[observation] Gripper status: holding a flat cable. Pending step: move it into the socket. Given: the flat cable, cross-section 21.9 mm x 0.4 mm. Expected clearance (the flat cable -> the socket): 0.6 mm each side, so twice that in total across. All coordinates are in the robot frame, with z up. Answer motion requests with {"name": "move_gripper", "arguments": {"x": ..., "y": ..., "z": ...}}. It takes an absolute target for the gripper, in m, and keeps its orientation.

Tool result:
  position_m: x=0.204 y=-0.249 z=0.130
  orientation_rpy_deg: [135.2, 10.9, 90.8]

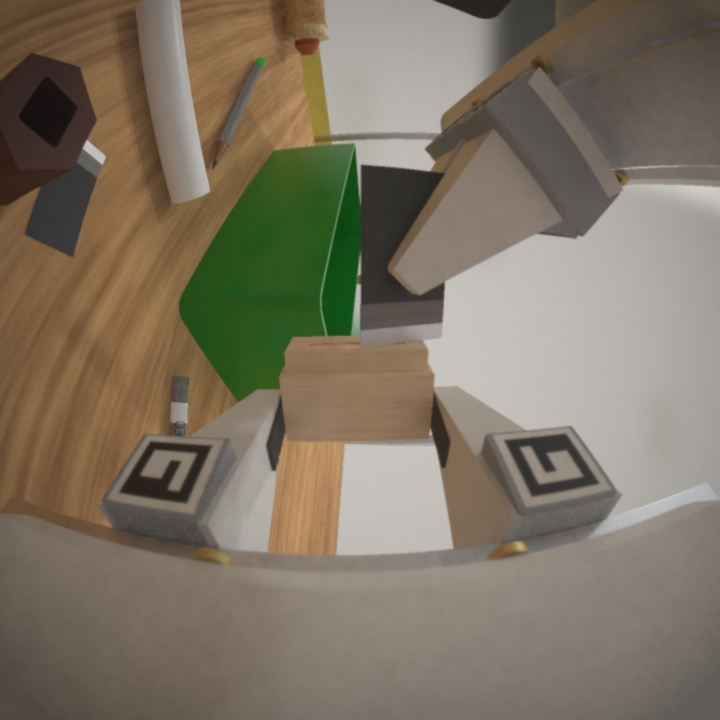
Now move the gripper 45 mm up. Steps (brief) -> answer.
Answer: Now at x=0.204 y=-0.249 z=0.130
Move by x=0.000 y=0.000 z=0.045
x: 0.204 + 0.000 = 0.204
y: -0.249 + 0.000 = -0.249
z: 0.130 + 0.045 = 0.175
Answer: {"name": "move_gripper", "arguments": {"x": 0.204, "y": -0.249, "z": 0.175}}
